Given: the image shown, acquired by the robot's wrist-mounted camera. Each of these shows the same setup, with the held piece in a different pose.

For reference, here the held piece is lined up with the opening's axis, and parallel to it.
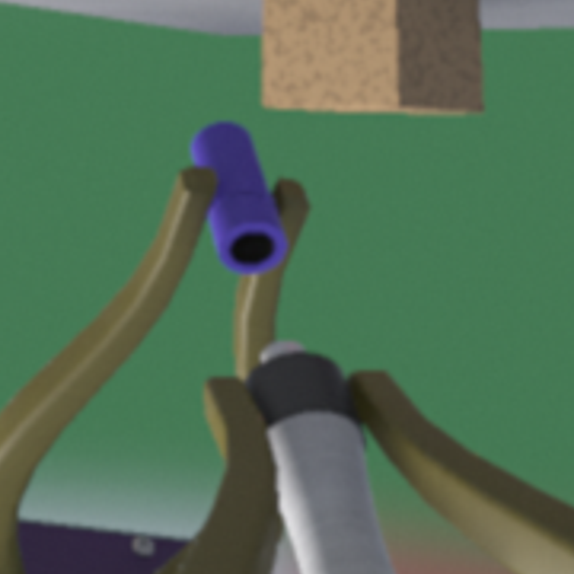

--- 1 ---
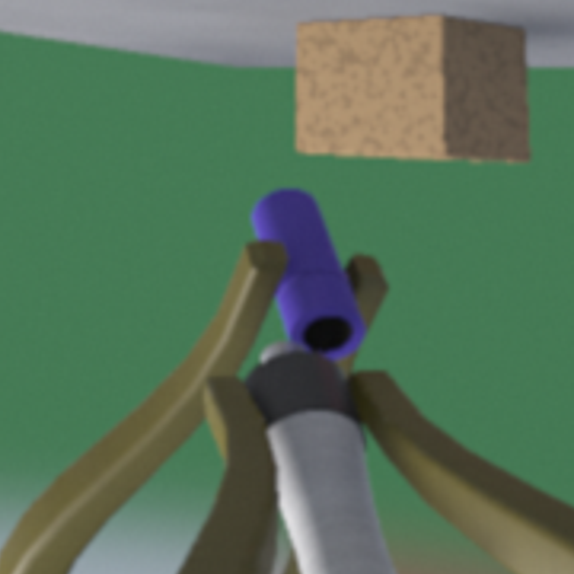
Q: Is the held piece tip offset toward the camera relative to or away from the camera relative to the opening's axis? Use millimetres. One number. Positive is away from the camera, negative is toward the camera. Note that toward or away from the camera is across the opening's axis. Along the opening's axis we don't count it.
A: 0.1
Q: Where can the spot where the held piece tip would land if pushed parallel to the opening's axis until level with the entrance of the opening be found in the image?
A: [280, 346]
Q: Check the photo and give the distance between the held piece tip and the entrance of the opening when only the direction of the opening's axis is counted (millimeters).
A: 2.0

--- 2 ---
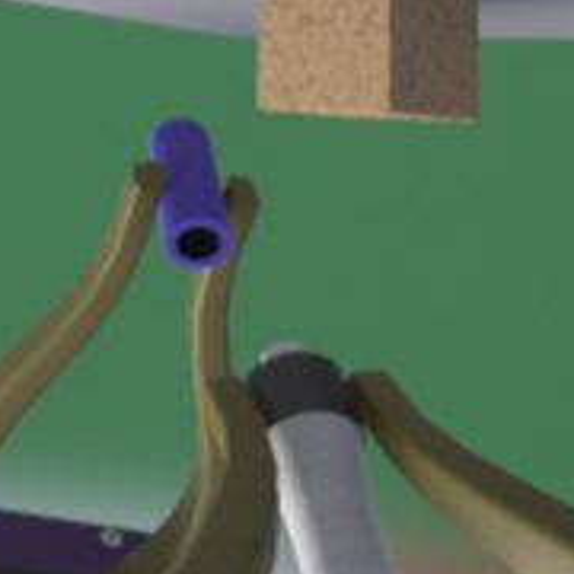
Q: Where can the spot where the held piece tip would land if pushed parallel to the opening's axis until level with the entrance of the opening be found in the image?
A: [256, 240]
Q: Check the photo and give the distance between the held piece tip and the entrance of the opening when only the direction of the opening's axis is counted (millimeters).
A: 25.8

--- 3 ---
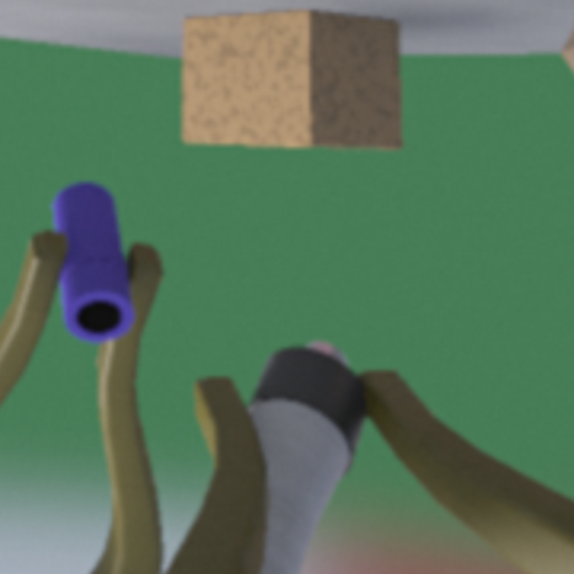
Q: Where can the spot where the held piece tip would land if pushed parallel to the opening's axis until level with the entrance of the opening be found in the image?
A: [299, 279]
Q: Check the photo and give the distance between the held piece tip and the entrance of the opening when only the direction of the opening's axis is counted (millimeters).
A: 16.9

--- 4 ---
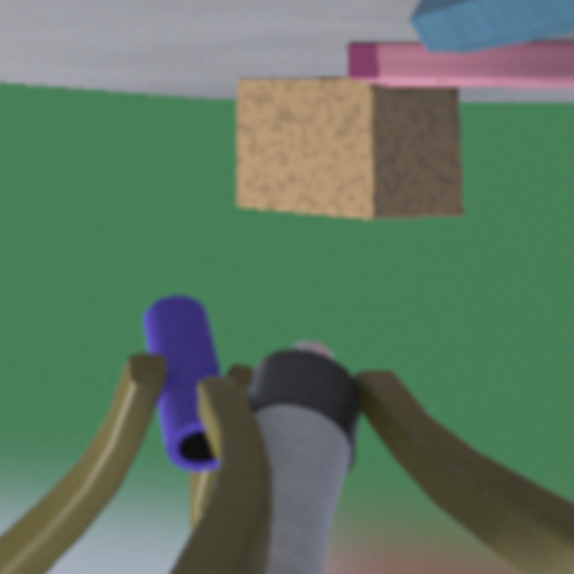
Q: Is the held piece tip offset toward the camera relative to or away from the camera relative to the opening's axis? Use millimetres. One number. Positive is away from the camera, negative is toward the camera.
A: -16.7
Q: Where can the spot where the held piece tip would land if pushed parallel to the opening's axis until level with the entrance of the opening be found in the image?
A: [309, 351]
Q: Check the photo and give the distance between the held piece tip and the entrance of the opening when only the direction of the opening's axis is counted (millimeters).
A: 1.4

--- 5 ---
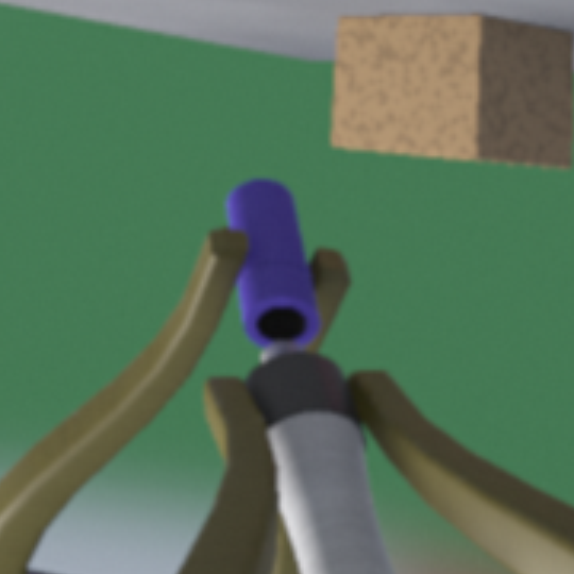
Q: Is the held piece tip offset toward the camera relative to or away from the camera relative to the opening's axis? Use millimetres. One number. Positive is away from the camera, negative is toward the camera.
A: 2.7
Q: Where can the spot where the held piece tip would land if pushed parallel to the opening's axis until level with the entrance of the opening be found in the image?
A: [280, 336]
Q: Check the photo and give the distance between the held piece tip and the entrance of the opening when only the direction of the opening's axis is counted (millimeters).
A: 3.9

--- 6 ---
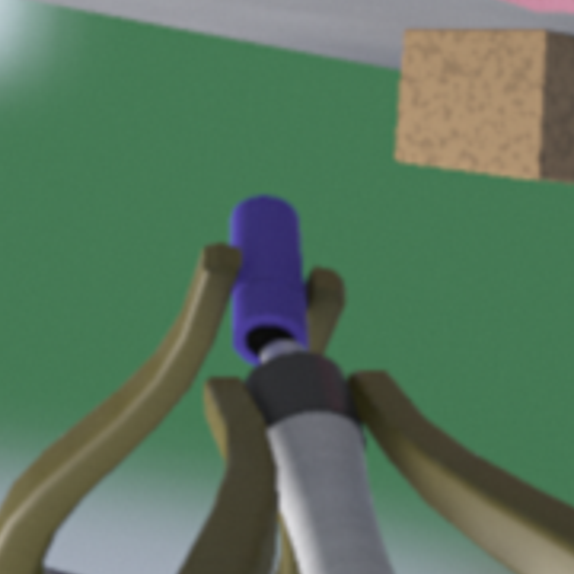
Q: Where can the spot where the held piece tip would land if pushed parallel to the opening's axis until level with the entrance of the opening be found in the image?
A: [283, 342]
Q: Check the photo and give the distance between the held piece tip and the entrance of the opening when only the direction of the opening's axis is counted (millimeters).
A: 2.7

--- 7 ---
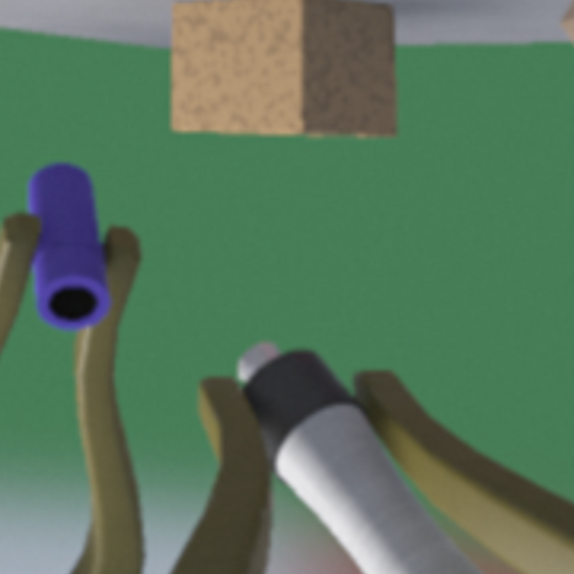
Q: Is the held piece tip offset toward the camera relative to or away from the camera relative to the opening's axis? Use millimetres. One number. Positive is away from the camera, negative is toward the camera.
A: 8.1
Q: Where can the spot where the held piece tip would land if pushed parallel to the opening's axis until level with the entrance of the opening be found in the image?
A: [244, 313]
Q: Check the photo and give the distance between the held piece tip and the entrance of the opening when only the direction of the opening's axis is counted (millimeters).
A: 9.6
